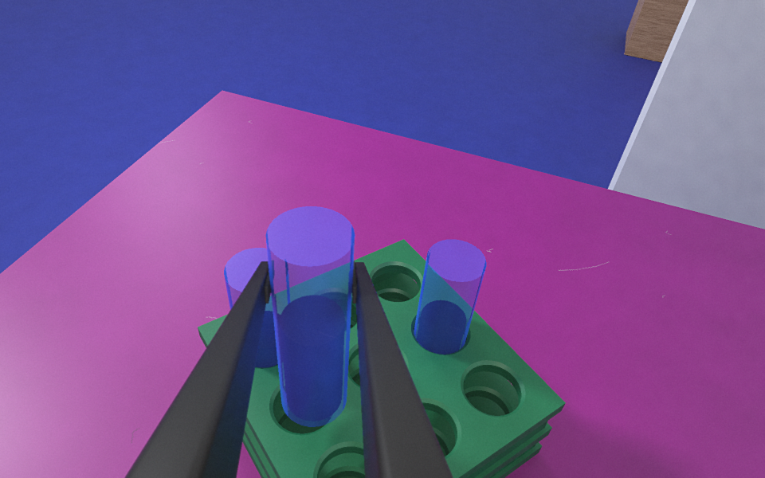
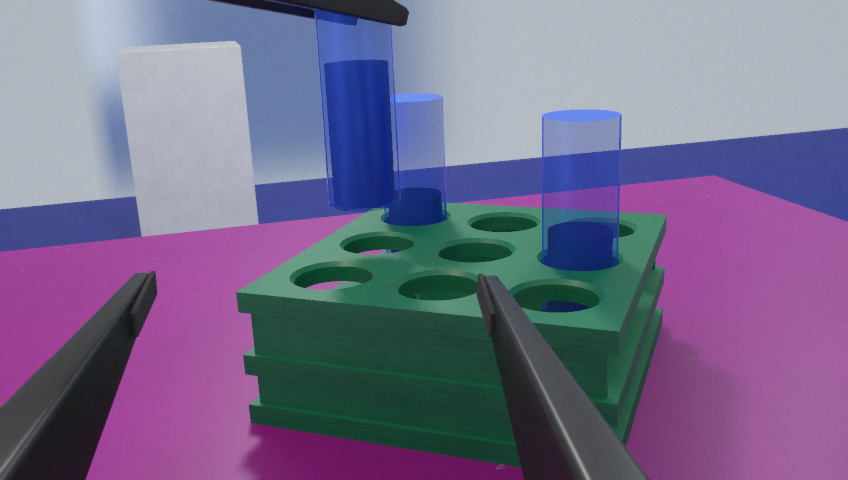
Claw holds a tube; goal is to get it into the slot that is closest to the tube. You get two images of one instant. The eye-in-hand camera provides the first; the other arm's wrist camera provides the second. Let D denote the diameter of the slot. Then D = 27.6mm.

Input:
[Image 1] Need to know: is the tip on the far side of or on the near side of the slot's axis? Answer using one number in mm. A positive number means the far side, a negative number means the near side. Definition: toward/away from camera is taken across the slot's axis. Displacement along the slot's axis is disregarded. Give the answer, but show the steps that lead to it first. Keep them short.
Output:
Image 1: tip at (314, 398), slot at (304, 403)
Image 2: tip at (364, 203), slot at (378, 242)
Let g be the gap along the axis, d the offset away from image 1's camera, and s the offset to the right in image 1
s ≈ 4.5 mm
In image 1 it looks 1.7 mm out along the axis: 0.51 g + 0.86 d - 0.01 s = 1.7
In image 2 it looks 15.0 mm out along the axis: 0.96 g + 0.18 d - 0.23 s = 15.0
Solving: g = 18.4 mm, d = -8.9 mm
=> -8.9
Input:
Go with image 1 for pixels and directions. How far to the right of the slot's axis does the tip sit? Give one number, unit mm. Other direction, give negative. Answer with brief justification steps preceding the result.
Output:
Tip at (314, 398), slot at (304, 403)
Gap along the axis ≈ 18.4 mm
Pushed straight in, it lands at (314, 420)
Its miss has a component of 10.3 px right
Scale that way ≈ 2.28 px/mm
Offset = 10.3 / 2.28 = 4.5 mm
=> 4.5
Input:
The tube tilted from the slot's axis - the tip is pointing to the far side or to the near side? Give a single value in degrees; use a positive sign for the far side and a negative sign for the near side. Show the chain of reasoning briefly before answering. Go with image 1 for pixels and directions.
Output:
If it were straight, the tube would be seen about 31° from end-on
It's seen about 31° from end-on
Its tail end leans 31 - 31 = 0°
=> 0
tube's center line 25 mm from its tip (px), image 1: (313, 363)
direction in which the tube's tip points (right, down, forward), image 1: [-0.07, 0.73, 0.68]
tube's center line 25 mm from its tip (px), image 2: (360, 137)
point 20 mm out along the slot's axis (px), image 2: (375, 192)
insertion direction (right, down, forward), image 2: [0.04, 0.96, 0.29]
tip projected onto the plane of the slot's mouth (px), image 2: (367, 249)
